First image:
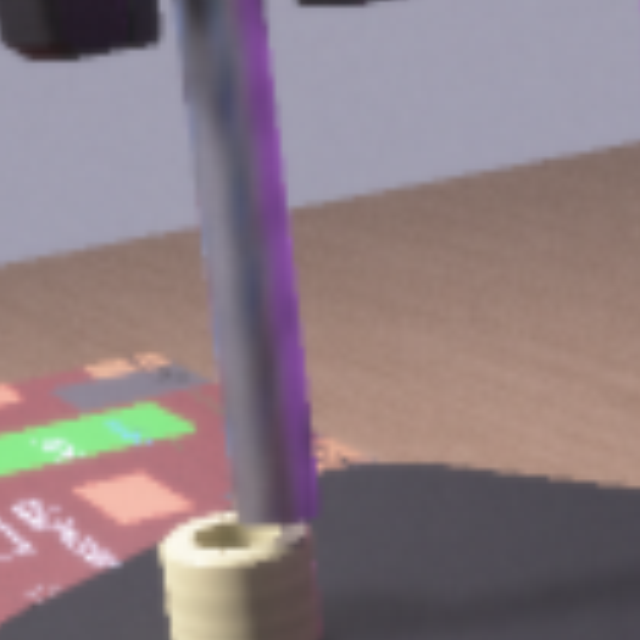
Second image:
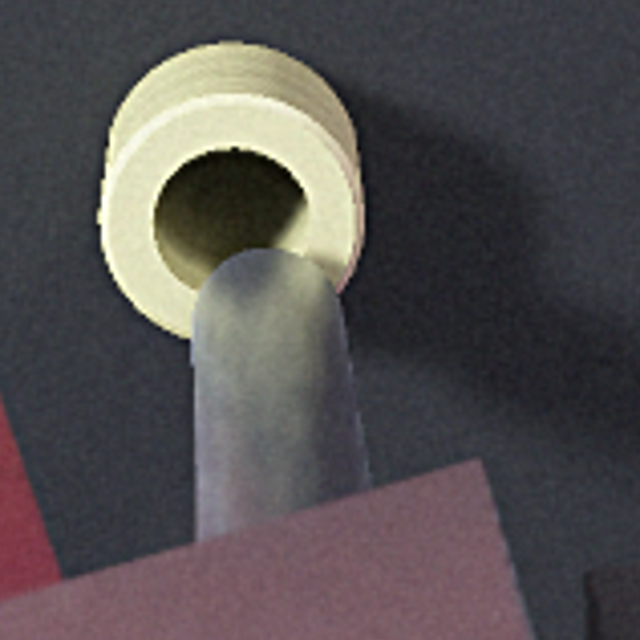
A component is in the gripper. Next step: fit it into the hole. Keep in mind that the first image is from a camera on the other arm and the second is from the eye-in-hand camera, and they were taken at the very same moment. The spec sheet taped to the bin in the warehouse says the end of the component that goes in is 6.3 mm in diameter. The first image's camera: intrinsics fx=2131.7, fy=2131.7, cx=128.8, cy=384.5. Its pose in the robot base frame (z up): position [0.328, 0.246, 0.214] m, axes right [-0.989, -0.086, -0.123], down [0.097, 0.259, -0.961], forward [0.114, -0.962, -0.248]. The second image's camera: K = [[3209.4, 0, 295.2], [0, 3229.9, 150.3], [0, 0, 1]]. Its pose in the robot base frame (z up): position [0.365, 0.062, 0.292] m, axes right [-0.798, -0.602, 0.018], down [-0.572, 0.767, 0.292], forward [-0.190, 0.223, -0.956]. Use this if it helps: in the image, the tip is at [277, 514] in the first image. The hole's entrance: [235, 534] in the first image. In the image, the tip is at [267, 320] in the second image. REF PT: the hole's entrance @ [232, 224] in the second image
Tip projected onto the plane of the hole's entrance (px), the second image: [267, 305]
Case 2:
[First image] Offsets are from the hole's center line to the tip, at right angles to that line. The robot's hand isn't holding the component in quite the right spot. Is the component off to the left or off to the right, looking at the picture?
It's off to the right.
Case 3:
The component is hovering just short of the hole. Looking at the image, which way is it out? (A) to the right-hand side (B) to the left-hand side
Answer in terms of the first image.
A
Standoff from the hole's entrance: 2 mm
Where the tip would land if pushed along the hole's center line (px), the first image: [280, 539]
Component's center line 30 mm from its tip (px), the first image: [229, 101]
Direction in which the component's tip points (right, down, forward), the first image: [0.13, 0.97, 0.21]
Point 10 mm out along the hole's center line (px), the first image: [220, 404]
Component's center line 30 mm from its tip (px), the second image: [293, 601]
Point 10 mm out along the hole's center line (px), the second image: [232, 304]
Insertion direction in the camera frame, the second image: [-0.02, -0.29, 0.96]
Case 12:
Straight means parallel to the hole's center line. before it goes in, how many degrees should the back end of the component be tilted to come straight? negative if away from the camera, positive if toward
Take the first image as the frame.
+2°
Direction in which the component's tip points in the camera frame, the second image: [-0.04, -0.26, 0.97]
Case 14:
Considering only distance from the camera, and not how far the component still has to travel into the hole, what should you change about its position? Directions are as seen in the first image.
Move it farther from the camera
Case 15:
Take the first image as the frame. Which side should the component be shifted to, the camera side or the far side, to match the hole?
The far side, 2 mm.
